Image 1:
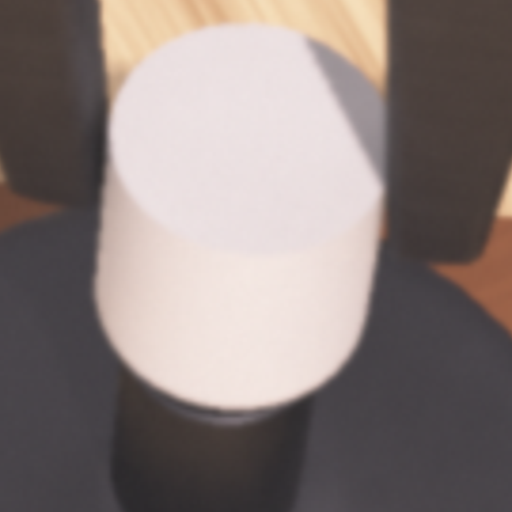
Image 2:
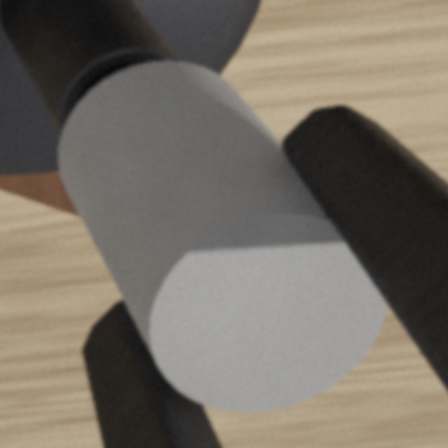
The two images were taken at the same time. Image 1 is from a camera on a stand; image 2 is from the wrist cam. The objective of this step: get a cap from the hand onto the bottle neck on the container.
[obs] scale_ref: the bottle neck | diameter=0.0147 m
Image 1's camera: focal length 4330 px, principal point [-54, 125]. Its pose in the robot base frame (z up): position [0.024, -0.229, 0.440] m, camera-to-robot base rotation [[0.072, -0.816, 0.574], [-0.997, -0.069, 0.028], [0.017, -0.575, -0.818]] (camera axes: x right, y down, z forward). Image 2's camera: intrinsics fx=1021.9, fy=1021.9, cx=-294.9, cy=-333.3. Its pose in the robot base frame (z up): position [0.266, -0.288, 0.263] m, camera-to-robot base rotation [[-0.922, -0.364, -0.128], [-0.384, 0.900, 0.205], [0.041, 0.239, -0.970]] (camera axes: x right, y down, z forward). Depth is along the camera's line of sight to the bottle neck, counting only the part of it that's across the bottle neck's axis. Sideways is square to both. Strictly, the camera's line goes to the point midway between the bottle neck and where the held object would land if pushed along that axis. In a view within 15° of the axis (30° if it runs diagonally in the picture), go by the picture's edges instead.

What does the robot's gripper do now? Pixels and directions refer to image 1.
It's lined up and straight, so slide it straight on.
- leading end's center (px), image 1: [231, 295]
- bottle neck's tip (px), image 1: [223, 334]
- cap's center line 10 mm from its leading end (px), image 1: [241, 217]
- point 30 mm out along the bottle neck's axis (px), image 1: [254, 96]
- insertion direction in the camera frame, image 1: [-0.02, 0.57, 0.82]
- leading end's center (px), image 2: [153, 145]
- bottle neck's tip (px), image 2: [129, 111]
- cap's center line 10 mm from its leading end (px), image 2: [205, 222]
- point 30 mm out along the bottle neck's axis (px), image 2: [305, 373]
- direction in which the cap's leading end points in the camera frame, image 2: [-0.04, -0.24, 0.97]
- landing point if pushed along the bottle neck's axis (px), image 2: [130, 110]
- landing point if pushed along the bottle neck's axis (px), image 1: [225, 334]
